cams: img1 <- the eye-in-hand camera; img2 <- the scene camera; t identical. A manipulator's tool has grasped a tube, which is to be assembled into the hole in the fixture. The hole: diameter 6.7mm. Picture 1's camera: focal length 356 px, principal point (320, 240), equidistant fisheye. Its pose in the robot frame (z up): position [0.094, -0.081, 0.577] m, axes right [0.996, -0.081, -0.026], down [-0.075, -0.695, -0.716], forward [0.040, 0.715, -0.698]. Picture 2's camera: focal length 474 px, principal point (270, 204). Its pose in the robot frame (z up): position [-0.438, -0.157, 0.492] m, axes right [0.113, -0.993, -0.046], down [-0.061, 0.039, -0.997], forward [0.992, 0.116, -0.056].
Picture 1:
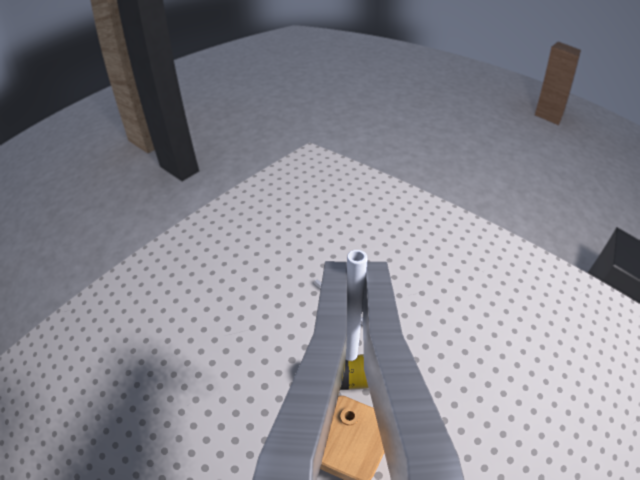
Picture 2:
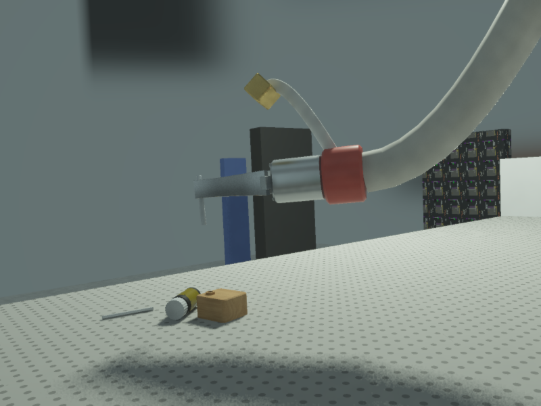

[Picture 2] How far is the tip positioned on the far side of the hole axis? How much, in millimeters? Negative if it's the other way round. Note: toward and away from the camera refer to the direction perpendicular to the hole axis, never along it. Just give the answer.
-2.4

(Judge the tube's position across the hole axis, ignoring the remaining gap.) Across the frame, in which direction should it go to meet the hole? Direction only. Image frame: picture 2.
right

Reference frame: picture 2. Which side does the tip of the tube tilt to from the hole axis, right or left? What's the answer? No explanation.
Right

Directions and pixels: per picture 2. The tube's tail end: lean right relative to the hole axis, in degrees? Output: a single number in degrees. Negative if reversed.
-3

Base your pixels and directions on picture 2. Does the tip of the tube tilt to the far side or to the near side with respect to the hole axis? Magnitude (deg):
Near side, 1 degree
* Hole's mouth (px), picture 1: (349, 415)
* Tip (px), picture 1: (350, 354)
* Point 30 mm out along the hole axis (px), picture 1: (352, 399)
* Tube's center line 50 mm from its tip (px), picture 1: (356, 275)
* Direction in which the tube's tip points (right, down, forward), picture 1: [0.03, 0.75, 0.66]
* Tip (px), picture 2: (203, 224)
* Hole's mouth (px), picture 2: (210, 291)
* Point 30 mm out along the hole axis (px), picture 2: (209, 266)
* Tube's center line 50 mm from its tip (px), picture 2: (199, 182)
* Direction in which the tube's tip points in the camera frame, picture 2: [0.10, 0.99, 0.05]
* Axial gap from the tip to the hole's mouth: 81.2 mm
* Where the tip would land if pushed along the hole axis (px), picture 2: (207, 292)
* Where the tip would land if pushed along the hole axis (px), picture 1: (344, 412)
